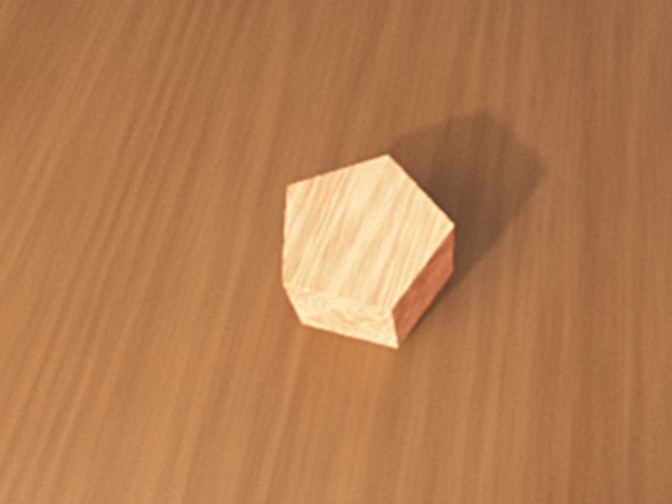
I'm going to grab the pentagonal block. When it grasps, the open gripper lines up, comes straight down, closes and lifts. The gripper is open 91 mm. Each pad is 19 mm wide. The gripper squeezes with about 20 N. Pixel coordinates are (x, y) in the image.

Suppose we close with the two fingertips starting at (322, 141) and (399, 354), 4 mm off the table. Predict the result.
It's held firmly, and lifts cleanly.
